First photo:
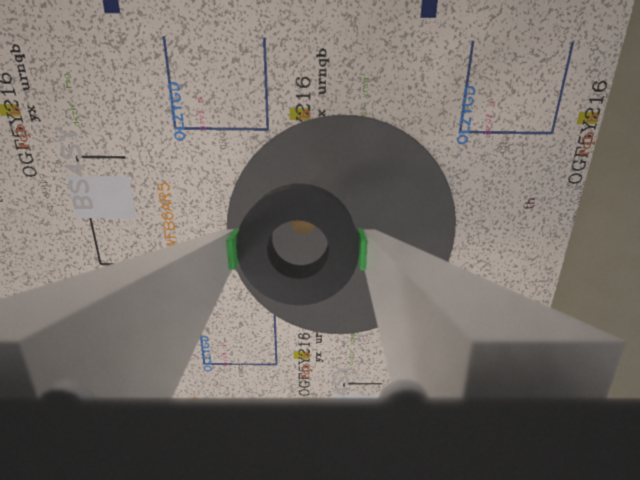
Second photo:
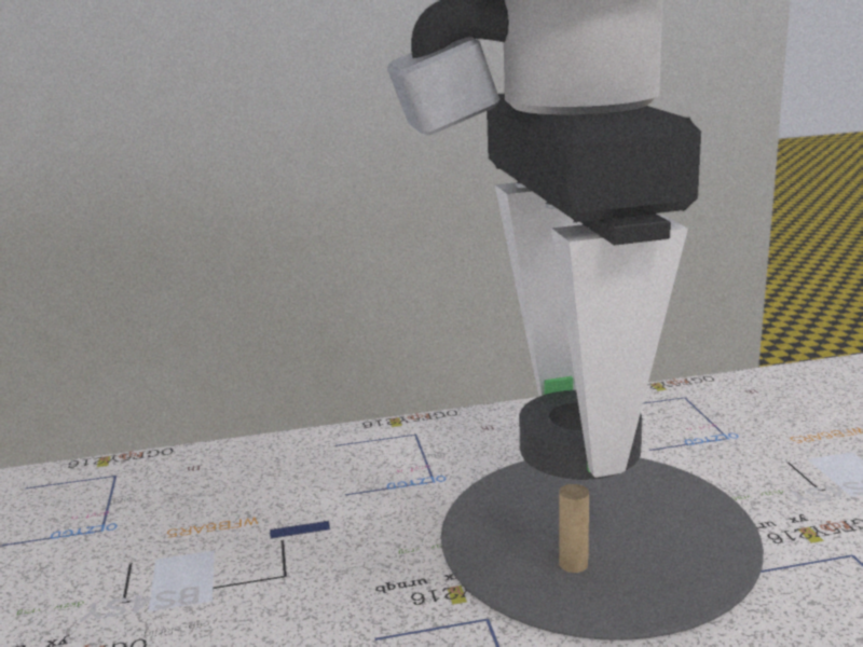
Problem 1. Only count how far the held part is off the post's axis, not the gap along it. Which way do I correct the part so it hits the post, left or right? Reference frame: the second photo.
left
